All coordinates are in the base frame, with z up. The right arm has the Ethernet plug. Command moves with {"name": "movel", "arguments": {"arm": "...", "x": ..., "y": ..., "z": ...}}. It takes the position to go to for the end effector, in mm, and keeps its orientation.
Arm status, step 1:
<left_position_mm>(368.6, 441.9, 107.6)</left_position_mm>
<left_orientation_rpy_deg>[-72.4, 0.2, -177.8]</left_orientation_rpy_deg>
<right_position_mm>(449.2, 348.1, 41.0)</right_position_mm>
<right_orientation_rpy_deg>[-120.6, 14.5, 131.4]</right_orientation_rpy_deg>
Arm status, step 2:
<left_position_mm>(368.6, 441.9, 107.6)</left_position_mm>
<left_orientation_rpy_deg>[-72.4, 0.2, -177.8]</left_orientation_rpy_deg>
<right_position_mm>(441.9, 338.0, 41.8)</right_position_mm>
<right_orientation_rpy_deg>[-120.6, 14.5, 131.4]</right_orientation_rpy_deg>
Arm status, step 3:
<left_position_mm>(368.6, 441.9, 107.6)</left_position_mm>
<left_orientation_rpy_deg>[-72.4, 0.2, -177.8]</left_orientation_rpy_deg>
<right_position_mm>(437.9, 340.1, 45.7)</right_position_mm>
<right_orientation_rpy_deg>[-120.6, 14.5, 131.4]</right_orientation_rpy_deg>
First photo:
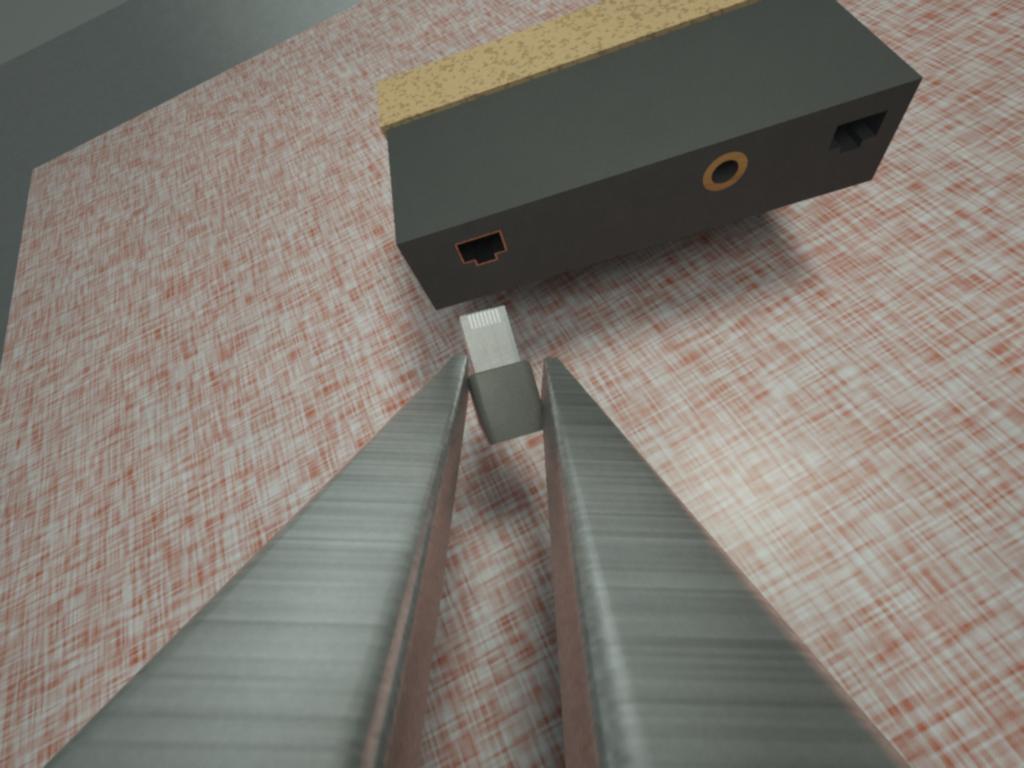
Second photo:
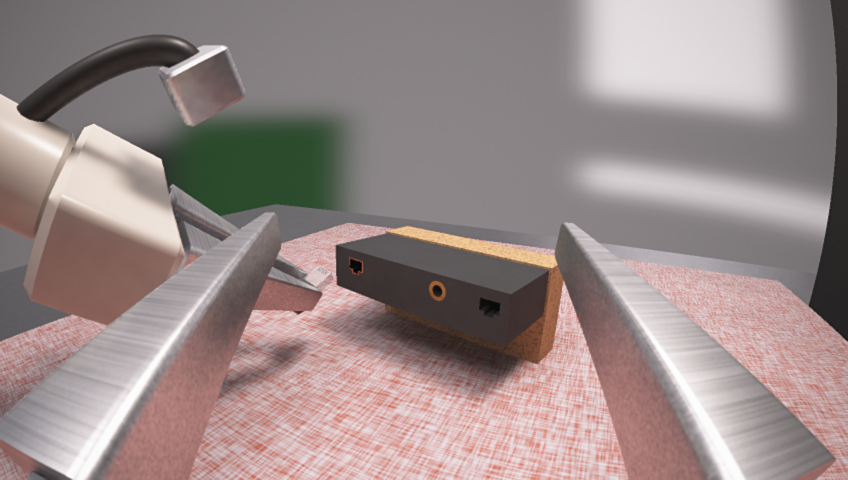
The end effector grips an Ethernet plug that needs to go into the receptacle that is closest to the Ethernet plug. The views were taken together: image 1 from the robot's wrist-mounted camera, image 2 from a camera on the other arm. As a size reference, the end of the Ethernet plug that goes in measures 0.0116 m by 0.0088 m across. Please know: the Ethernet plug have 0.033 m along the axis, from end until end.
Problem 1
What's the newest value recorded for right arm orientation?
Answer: [-120.6, 14.5, 131.4]
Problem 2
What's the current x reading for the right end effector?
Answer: 437.9 mm
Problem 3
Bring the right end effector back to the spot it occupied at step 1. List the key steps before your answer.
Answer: Now at (437.9, 340.1, 45.7)
Move by (11.3, 8.0, -4.7)
x: 437.9 + 11.3 = 449.2
y: 340.1 + 8.0 = 348.1
z: 45.7 - 4.7 = 41.0
Answer: {"name": "movel", "arguments": {"arm": "right", "x": 449.2, "y": 348.1, "z": 41.0}}
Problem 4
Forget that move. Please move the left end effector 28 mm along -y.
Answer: {"name": "movel", "arguments": {"arm": "left", "x": 368.6, "y": 413.9, "z": 107.6}}
